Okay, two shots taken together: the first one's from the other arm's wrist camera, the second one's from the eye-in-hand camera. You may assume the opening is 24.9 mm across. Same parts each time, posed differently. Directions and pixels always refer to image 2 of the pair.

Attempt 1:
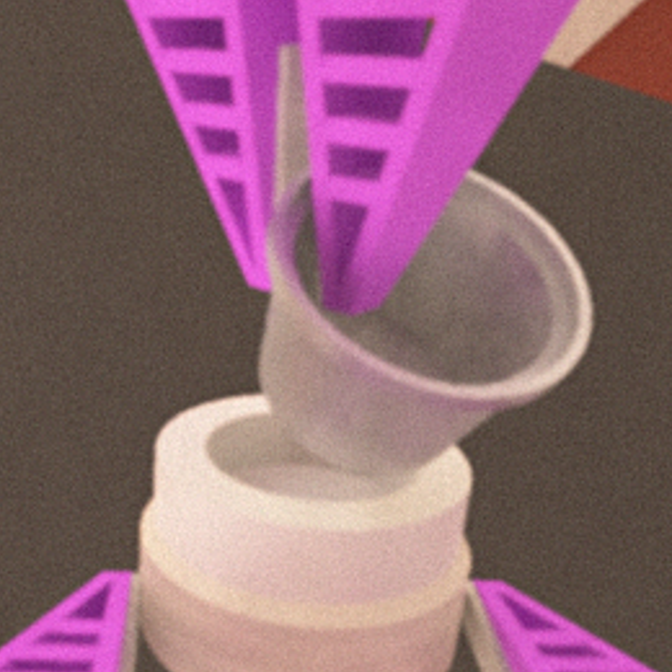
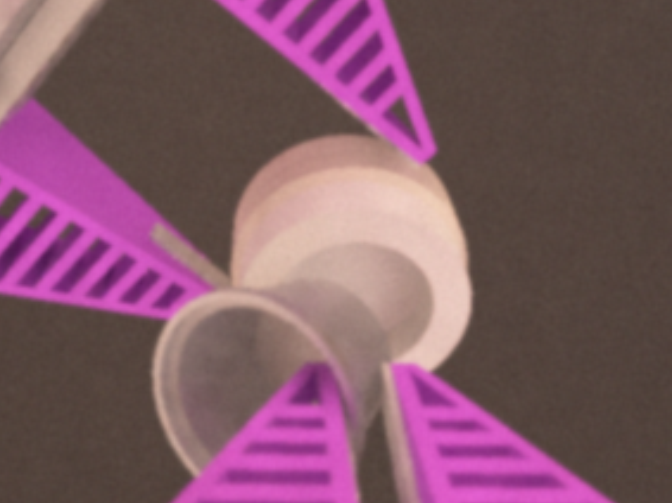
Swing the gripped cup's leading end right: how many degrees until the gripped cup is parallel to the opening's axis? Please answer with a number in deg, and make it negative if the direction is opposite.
-28

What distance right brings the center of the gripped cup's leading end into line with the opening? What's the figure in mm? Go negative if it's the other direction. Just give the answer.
5.8

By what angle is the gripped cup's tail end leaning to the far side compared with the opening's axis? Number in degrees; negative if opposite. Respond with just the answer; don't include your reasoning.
-20
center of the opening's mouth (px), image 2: [353, 309]
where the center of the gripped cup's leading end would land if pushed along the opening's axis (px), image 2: [316, 309]
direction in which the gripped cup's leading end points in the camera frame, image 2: [0.51, -0.21, 0.83]
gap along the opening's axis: 10.1 mm

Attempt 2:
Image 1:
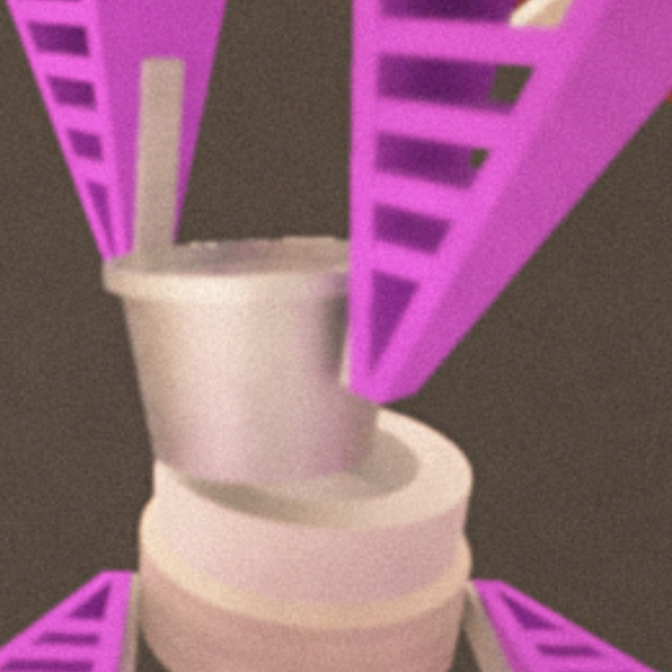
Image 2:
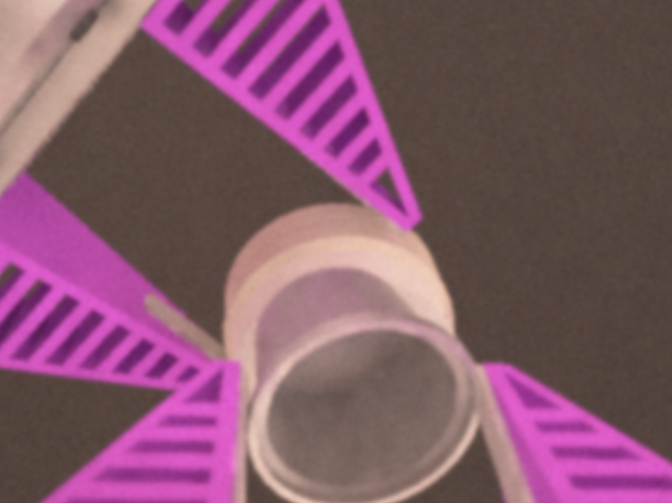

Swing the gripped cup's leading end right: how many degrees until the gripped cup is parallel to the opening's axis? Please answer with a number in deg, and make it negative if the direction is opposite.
8

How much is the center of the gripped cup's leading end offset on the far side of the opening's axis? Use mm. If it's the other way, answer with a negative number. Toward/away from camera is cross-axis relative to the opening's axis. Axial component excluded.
-12.5

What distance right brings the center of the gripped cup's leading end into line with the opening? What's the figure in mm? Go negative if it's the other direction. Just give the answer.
1.2
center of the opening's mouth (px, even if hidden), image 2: [347, 375]
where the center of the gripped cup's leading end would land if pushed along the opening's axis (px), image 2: [326, 312]
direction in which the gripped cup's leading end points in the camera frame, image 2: [-0.17, -0.44, 0.88]
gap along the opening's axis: 5.5 mm

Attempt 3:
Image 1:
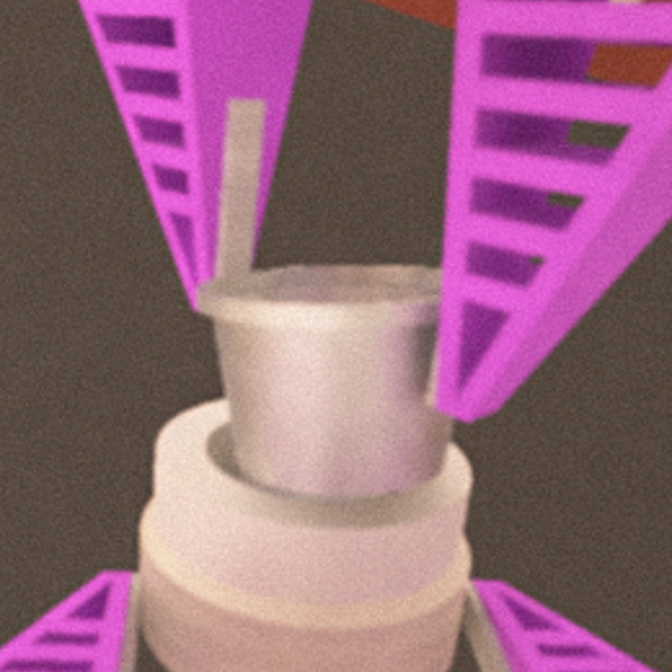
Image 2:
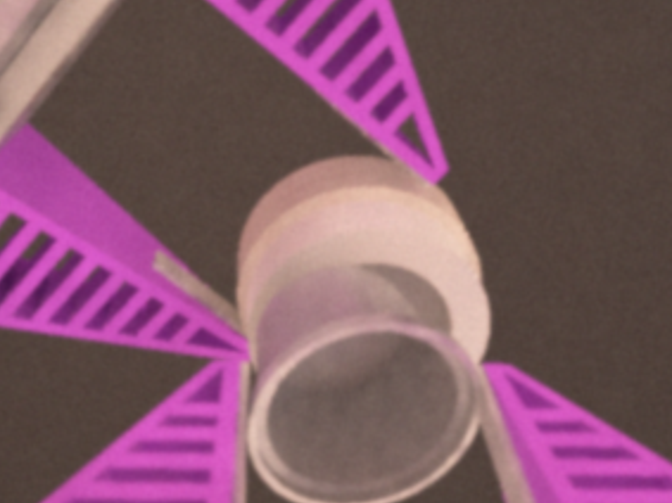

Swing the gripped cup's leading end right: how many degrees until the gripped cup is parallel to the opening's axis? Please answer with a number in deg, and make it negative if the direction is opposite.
7

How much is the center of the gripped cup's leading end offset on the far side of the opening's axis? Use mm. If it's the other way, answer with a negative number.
-3.1

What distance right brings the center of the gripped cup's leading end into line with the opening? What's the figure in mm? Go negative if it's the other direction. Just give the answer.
5.2

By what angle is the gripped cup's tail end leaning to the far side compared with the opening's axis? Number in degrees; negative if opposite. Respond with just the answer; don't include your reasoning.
2
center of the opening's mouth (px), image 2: [368, 335]
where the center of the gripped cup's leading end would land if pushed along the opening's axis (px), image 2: [330, 324]
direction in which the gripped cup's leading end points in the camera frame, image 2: [-0.16, -0.45, 0.88]
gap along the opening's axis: 1.9 mm

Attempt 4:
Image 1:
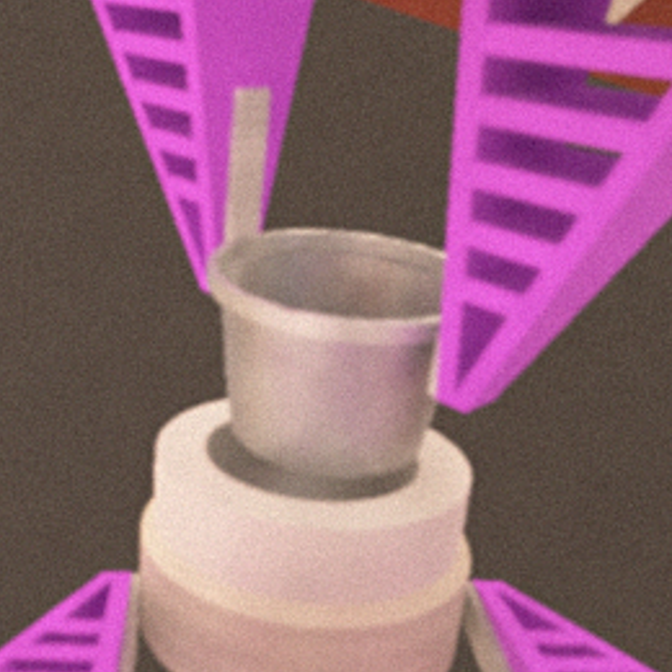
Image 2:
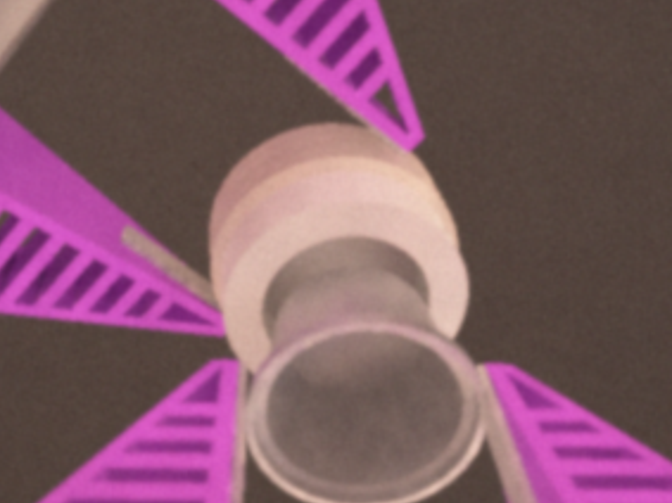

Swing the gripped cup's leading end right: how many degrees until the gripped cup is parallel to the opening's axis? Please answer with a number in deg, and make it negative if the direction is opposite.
-4

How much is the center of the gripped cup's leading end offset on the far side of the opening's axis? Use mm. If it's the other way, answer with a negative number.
2.9

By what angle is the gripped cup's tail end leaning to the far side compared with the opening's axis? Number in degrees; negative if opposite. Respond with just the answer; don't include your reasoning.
-5
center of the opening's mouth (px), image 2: [346, 308]
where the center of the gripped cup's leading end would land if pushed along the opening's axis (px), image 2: [349, 323]
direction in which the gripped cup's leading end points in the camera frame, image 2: [0.00, -0.45, 0.89]
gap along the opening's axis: 2.3 mm
